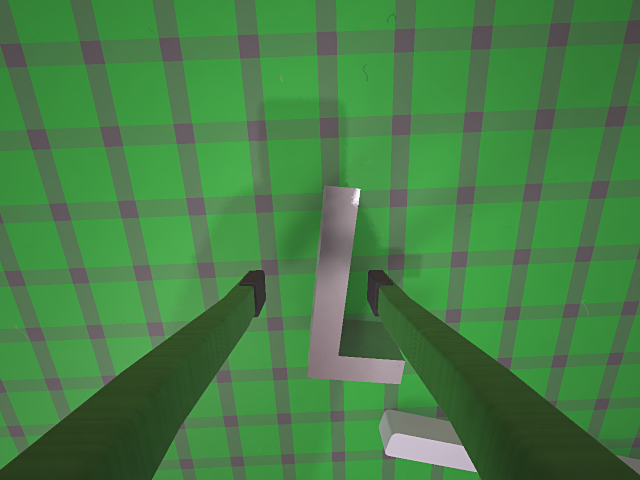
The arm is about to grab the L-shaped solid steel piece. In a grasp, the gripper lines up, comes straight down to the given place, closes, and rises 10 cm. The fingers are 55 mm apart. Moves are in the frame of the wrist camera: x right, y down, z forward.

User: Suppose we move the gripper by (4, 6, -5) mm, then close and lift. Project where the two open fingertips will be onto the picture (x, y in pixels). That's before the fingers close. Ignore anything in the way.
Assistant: (271, 300) and (378, 299)

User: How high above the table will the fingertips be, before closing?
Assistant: 25 mm

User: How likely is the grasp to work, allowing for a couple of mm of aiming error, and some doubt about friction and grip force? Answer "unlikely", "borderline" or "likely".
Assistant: likely
